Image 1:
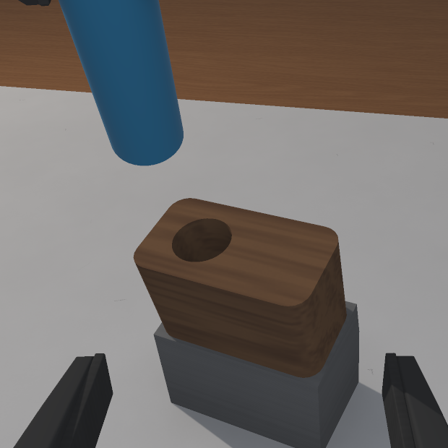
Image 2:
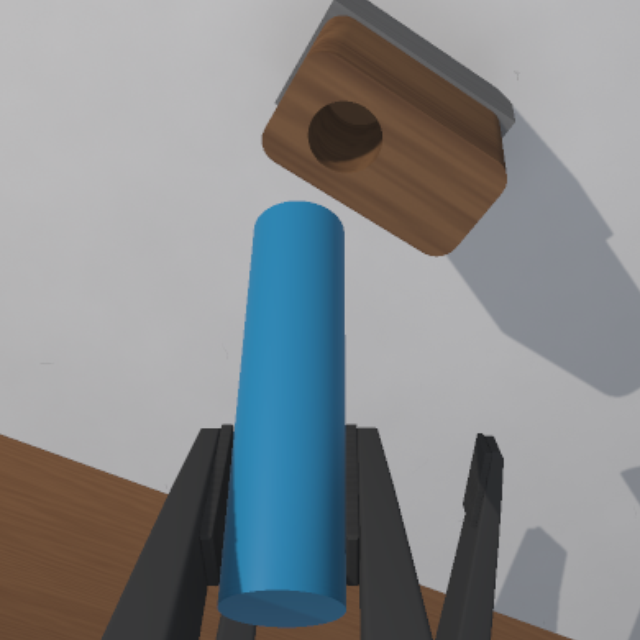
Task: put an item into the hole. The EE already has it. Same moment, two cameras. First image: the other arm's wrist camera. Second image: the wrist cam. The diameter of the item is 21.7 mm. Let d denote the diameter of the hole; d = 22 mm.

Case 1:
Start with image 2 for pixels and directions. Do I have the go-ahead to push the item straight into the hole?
Not yet. Tilt the item's rear end 12° left and 15° towards the camera, pivoting on its tip. Shift the item 3 mm right and 6 mm towards the camera. Then slide it straight in.
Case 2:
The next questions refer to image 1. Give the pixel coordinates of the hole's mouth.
(201, 239)
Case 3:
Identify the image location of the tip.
(147, 135)
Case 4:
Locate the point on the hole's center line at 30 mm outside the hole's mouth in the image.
(180, 174)
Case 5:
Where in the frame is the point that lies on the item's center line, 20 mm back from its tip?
(134, 90)
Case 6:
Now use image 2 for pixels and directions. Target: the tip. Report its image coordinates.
(299, 233)
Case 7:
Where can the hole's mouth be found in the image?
(345, 138)
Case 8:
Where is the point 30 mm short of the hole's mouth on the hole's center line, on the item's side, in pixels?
(330, 181)
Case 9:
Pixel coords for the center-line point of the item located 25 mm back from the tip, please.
(295, 316)
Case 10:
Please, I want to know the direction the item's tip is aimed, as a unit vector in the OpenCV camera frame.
[0.01, -0.79, 0.61]
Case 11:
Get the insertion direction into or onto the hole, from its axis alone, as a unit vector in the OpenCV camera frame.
[0.13, -0.56, 0.81]
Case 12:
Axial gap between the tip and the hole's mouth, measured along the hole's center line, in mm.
50 mm
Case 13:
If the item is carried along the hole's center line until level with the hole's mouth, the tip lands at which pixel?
(328, 152)
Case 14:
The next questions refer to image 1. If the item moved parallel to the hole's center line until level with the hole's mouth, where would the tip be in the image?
(188, 251)
